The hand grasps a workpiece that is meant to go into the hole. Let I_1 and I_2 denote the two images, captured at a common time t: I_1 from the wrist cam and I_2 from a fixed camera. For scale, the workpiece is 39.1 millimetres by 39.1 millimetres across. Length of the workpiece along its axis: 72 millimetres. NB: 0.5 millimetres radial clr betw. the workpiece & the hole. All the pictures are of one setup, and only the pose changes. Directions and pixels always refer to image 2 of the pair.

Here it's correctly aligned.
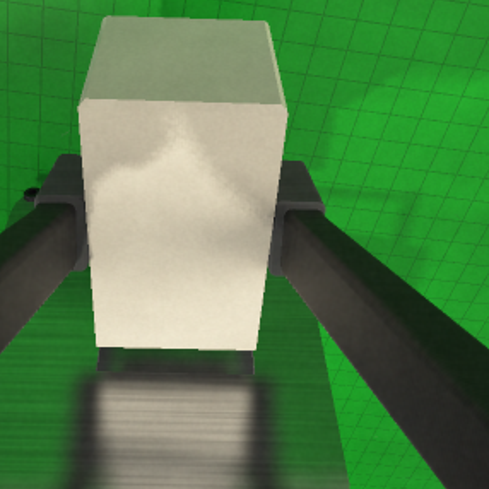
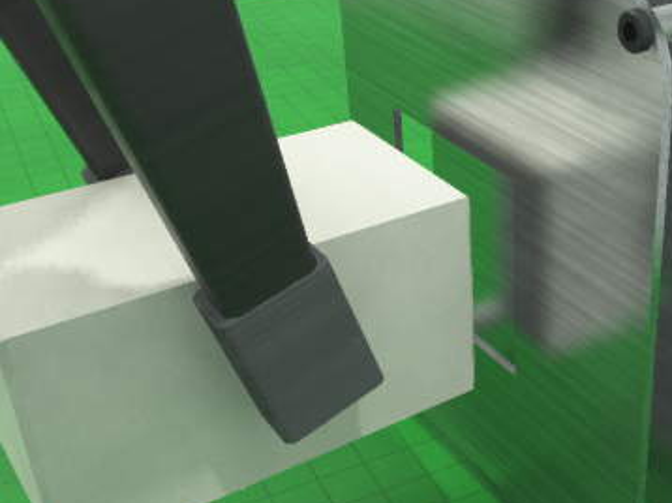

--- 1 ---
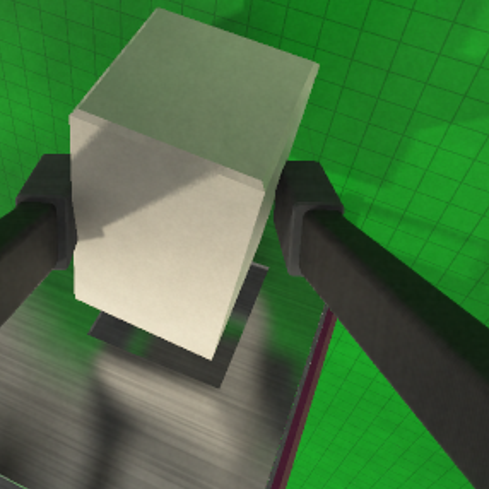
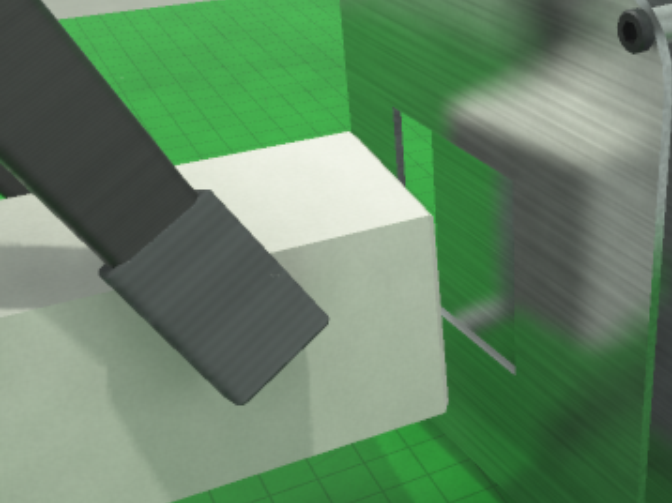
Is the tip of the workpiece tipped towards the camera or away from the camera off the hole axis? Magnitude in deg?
towards, 8°
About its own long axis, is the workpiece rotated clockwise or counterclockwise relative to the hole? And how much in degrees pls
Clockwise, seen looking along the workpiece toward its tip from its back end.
counterclockwise, 1°
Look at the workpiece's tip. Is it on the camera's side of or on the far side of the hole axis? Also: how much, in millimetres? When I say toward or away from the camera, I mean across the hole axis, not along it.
camera's side, 1.8 mm
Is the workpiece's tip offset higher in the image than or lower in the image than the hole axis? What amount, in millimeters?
lower, 1.9 mm
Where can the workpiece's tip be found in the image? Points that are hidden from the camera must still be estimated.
(402, 266)
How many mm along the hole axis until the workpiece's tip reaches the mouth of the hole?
12.5 mm
